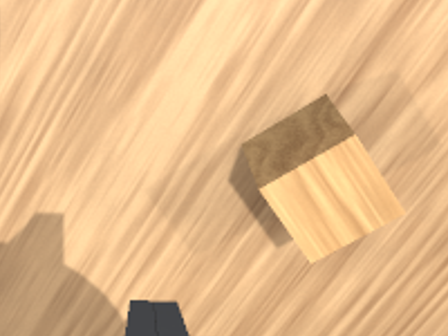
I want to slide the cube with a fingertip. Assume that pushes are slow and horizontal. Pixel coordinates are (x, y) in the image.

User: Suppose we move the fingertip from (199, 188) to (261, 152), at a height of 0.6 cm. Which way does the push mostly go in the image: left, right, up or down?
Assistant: right

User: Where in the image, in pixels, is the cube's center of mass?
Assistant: (318, 176)

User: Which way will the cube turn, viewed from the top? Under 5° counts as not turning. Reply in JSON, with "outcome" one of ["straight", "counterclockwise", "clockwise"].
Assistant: {"outcome": "clockwise"}
